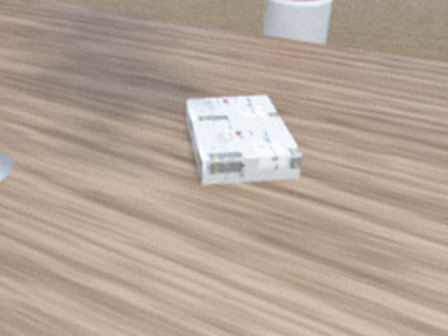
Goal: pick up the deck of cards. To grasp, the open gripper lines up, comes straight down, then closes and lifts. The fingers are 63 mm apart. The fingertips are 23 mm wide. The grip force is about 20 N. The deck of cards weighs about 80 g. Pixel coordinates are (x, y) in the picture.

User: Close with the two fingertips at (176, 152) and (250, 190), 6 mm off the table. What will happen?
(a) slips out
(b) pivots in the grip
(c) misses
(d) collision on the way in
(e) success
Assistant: a
